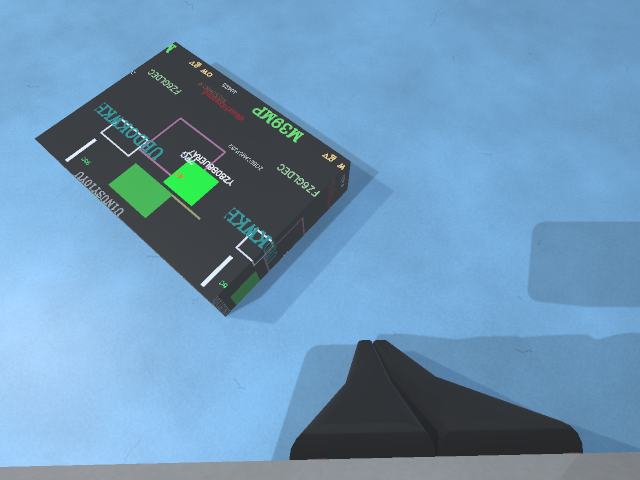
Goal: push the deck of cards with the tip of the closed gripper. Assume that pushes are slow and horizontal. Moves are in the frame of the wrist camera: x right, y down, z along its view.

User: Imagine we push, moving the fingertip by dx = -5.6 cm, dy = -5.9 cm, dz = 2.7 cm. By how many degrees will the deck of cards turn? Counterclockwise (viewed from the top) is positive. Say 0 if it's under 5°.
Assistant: 0

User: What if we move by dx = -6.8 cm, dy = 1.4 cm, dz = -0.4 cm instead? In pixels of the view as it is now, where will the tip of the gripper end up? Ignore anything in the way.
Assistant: (154, 401)
